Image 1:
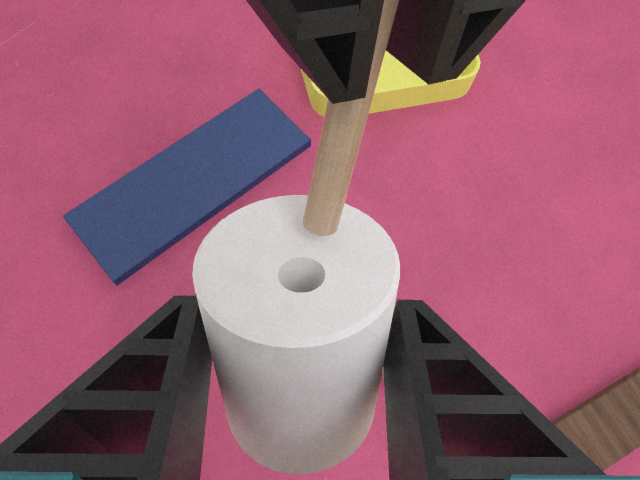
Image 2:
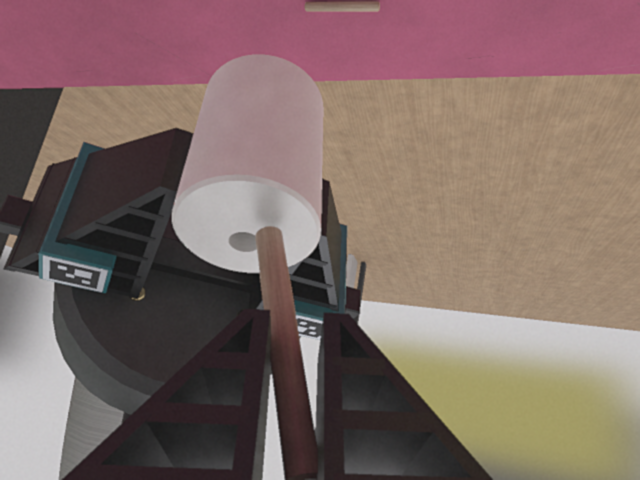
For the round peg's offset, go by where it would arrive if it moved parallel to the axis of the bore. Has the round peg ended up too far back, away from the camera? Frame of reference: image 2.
No
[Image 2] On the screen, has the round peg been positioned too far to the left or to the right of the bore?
It has been positioned too far to the right.
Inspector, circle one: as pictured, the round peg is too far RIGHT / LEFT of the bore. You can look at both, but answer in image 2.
Right
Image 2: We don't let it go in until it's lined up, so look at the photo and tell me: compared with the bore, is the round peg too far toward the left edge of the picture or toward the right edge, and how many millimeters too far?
Toward the right edge, 5 mm
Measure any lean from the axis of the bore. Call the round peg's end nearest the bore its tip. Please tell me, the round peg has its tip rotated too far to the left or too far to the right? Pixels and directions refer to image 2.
Too far to the left.
